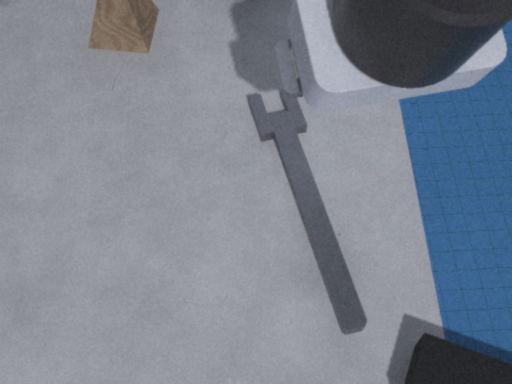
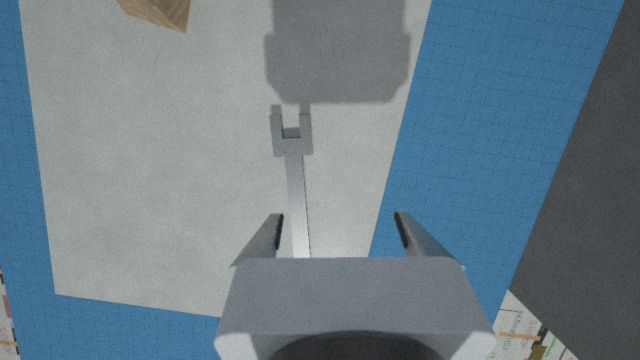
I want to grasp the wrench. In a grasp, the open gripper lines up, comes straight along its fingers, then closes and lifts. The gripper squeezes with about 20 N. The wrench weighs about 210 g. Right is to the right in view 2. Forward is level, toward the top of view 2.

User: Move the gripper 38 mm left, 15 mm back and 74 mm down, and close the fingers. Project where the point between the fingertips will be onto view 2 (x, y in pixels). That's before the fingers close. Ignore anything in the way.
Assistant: (290, 197)

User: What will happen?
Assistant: It's held firmly, and lifts cleanly.
